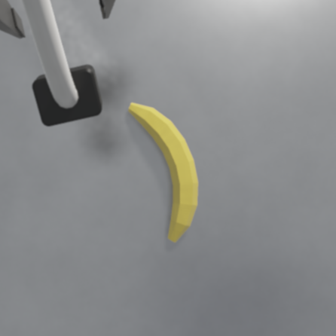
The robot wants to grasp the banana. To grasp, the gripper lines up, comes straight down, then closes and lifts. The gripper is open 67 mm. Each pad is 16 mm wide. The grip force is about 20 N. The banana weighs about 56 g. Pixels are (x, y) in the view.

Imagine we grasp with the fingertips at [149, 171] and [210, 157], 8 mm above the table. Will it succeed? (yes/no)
yes
